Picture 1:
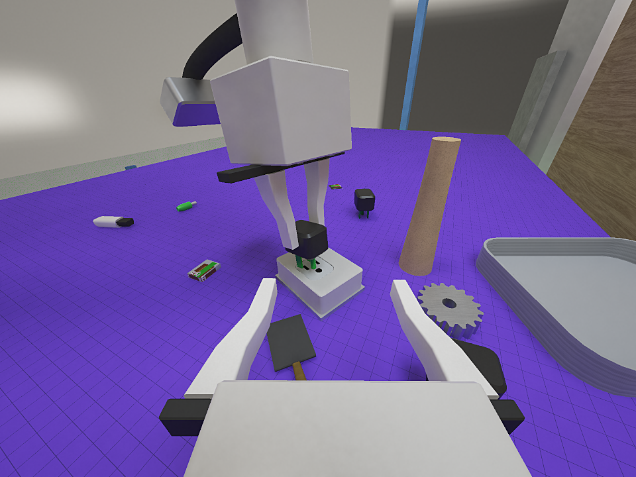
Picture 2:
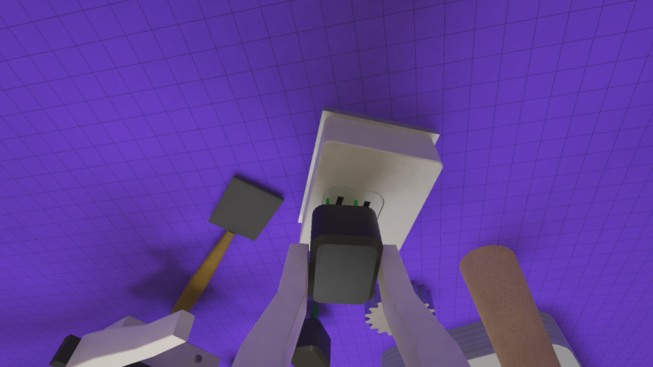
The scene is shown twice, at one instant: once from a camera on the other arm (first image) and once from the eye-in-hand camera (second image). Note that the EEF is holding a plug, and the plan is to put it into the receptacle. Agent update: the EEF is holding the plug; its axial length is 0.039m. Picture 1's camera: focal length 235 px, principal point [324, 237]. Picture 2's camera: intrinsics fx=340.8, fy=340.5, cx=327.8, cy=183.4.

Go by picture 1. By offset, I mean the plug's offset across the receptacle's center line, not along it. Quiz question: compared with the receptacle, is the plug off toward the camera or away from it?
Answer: Toward it
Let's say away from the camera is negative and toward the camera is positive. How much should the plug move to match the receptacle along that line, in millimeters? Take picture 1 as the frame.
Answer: -2 mm
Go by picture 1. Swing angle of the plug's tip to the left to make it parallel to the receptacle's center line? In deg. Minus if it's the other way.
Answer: 4
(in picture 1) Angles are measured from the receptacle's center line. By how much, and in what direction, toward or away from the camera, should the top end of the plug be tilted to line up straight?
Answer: 7° toward the camera
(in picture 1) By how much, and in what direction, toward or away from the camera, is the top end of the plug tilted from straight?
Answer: 7° away from the camera
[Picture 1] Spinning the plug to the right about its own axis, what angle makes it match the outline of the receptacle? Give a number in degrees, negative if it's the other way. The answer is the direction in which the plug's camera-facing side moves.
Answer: -8
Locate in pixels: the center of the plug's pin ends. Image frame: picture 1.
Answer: [309, 266]
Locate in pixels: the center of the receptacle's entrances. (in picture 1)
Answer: [314, 267]
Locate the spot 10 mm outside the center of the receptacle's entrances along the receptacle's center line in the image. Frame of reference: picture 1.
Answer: [314, 258]
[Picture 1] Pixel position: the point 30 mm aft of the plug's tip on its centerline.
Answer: [304, 236]
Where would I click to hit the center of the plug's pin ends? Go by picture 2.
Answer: [339, 213]
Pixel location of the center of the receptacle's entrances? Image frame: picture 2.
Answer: [349, 212]
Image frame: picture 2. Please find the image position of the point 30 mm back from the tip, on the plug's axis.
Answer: [342, 258]
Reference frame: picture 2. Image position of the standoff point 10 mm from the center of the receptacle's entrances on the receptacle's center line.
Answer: [350, 227]
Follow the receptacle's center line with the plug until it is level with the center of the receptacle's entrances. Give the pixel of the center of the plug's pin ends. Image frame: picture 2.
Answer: [339, 208]
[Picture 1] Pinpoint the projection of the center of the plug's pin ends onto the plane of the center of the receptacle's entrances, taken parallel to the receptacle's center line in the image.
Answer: [309, 268]
